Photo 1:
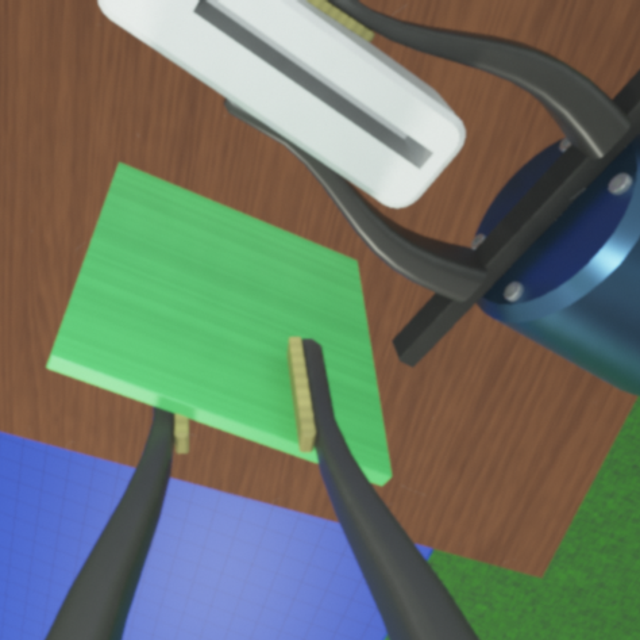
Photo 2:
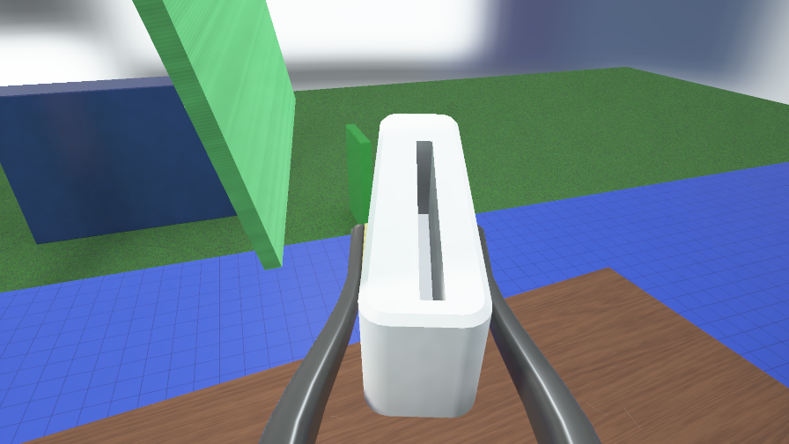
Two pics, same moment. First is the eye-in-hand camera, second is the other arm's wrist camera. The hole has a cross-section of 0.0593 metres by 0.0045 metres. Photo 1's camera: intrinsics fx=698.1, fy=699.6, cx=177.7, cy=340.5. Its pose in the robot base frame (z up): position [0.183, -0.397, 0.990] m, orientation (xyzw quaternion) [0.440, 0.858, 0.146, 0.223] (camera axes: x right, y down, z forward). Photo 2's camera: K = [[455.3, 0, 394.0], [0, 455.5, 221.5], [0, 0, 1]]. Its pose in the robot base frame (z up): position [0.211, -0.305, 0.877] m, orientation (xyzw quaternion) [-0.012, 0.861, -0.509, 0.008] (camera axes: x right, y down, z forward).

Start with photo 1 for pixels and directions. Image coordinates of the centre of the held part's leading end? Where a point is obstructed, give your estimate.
(239, 217)
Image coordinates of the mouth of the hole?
(316, 84)
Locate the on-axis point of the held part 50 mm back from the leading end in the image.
(229, 372)
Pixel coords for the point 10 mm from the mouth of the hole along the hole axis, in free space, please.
(318, 94)
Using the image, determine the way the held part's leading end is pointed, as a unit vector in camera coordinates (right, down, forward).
[0.10, -0.65, 0.75]
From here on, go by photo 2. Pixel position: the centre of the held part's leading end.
(283, 166)
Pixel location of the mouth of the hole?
(427, 202)
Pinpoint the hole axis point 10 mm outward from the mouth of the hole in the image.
(429, 162)
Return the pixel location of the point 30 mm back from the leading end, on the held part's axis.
(230, 18)
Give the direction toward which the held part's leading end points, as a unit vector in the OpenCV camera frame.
[0.13, 0.72, 0.68]
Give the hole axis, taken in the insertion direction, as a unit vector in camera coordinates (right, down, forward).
[0.00, 0.80, 0.60]
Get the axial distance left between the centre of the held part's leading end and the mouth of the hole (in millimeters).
9.3 mm
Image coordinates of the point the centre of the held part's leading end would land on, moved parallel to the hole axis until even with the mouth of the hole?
(289, 203)
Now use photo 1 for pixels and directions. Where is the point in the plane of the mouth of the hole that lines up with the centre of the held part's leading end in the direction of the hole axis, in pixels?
(241, 203)
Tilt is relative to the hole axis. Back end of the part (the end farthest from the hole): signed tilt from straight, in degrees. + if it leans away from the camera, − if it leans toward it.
9.6°
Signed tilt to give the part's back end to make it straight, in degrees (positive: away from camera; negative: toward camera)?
-9.6°
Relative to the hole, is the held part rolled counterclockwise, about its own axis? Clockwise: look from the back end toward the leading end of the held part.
yes
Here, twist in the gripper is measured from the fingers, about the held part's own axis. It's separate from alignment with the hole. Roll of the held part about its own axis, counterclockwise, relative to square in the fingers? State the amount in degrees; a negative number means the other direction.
-23.9
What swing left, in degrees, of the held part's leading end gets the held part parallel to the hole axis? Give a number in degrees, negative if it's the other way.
-1.6
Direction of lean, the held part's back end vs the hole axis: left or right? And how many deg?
right, 1.6 deg
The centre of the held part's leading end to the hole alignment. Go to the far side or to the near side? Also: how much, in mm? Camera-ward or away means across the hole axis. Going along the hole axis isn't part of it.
near side, 26.4 mm
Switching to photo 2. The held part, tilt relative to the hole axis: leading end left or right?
right
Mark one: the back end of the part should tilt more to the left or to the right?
right
